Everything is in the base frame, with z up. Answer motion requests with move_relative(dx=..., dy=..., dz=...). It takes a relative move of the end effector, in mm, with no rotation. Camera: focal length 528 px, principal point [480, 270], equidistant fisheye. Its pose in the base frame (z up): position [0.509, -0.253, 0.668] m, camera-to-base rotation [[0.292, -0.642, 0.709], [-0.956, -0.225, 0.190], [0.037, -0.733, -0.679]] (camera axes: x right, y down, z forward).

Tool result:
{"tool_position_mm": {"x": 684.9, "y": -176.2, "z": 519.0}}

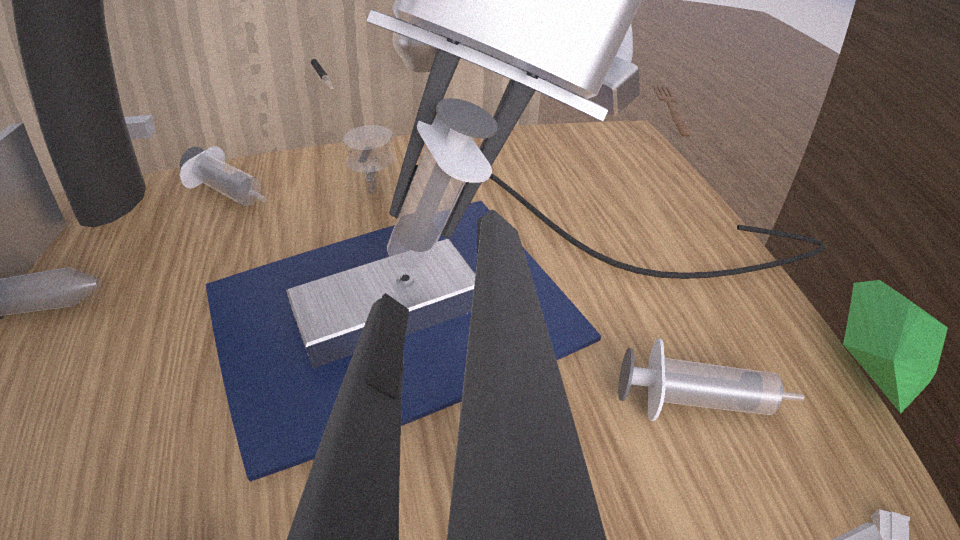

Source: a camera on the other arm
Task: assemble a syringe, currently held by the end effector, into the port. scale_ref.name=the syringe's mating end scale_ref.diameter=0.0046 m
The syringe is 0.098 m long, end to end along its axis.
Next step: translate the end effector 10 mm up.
move_relative(dx=0.0, dy=0.0, dz=10.0)
